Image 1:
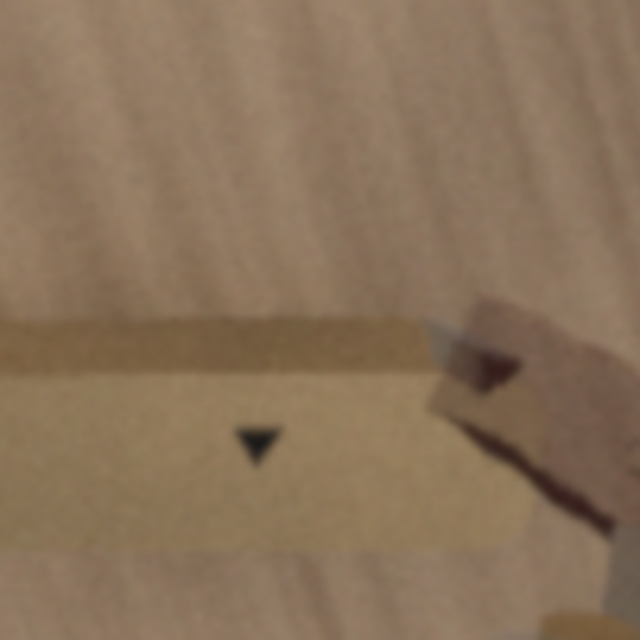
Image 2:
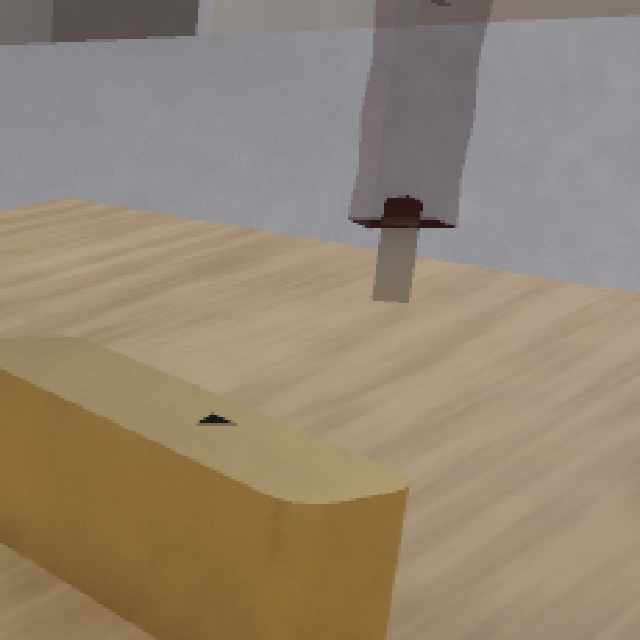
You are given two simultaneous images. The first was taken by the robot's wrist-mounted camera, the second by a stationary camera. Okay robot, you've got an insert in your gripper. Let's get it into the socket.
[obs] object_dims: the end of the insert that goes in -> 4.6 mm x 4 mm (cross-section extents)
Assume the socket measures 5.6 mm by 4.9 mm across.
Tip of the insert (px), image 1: [442, 336]
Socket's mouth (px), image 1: [258, 442]
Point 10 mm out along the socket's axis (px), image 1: [286, 473]
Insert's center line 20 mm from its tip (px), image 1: [536, 395]
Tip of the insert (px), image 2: [391, 299]
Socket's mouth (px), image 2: [215, 420]
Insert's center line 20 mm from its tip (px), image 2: [414, 135]
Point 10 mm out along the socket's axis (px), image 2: [223, 345]
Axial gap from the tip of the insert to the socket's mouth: 16.9 mm
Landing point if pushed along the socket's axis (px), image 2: [372, 429]
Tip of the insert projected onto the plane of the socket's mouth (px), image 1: [378, 296]
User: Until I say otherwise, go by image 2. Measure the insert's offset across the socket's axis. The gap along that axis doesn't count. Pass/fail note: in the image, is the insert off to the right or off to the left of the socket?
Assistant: Off to the right
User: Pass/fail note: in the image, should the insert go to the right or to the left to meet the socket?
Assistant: To the left
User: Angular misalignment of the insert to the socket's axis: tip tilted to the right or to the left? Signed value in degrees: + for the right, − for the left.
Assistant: 0.2
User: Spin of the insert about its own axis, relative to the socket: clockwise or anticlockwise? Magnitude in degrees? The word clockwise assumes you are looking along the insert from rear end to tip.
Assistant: Hard to tell from this view: somewhere between 41.0° clockwise and 6.0° clockwise. A closer look or another angle would help.
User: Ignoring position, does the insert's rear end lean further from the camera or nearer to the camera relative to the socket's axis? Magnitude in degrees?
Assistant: 0.4° further
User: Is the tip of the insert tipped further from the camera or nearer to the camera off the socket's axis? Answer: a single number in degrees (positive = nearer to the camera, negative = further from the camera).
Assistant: 0.4
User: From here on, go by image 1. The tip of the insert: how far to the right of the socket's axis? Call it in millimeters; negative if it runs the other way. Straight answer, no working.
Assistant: 11.4
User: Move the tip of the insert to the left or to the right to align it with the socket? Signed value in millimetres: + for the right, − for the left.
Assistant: -11.4
